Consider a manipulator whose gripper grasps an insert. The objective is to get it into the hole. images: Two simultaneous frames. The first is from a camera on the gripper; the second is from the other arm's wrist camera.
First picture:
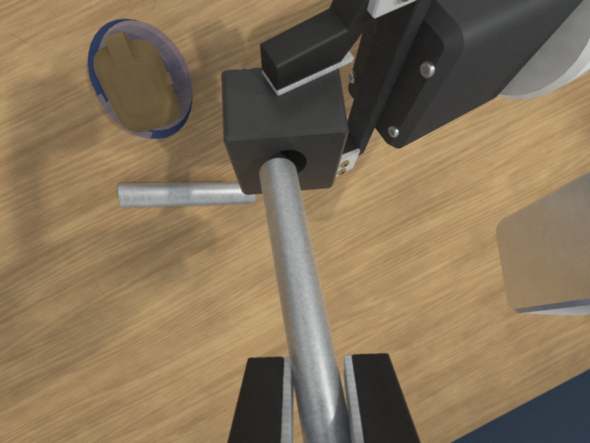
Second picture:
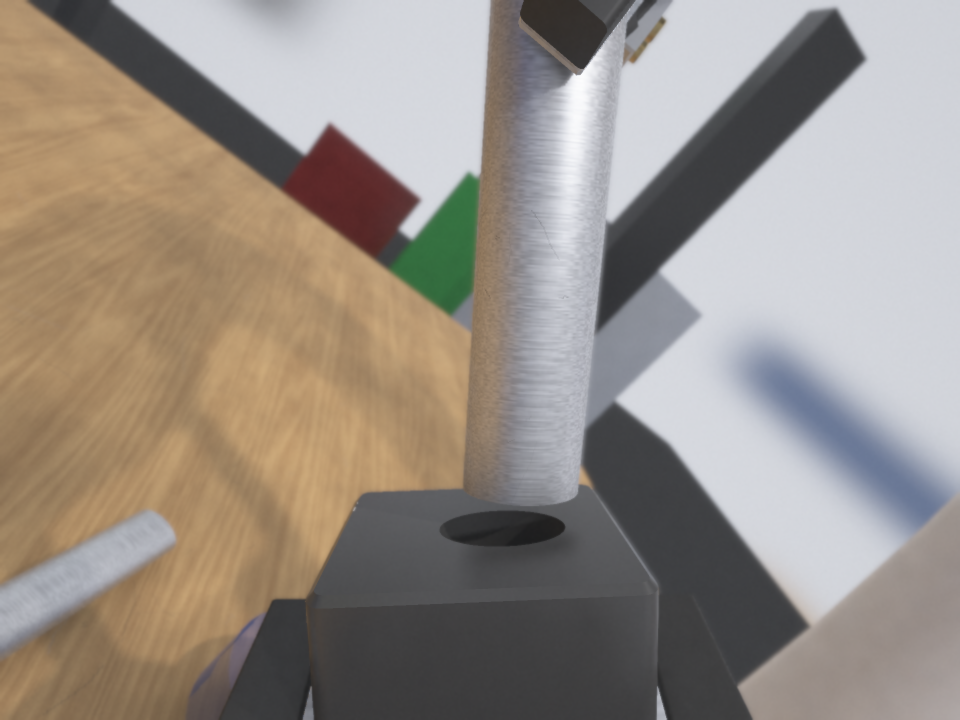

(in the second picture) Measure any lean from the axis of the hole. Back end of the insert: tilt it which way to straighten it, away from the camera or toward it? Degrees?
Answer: Away from the camera, 5°
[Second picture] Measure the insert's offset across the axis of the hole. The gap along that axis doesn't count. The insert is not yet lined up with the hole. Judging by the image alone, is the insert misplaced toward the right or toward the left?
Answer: Toward the right
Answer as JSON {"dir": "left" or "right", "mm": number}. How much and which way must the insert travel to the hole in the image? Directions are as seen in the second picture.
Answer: {"dir": "left", "mm": 2.8}
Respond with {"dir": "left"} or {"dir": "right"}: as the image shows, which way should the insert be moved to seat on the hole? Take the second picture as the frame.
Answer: {"dir": "left"}
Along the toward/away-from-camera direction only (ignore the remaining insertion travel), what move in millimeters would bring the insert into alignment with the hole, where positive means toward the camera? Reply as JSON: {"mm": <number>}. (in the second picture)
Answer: {"mm": 3.5}
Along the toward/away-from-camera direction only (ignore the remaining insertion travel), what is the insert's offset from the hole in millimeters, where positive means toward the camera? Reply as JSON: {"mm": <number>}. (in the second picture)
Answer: {"mm": -3.5}
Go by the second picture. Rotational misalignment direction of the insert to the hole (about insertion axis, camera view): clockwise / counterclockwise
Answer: counterclockwise
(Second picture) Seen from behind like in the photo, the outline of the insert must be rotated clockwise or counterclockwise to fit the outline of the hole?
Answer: clockwise
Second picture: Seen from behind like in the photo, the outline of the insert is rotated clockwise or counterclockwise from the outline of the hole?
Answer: counterclockwise
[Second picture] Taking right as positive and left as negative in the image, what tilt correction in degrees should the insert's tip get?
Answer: 5°
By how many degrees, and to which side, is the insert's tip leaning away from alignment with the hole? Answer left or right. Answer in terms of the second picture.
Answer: 5 degrees, left
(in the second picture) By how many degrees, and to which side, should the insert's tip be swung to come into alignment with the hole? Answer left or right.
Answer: 5 degrees, right
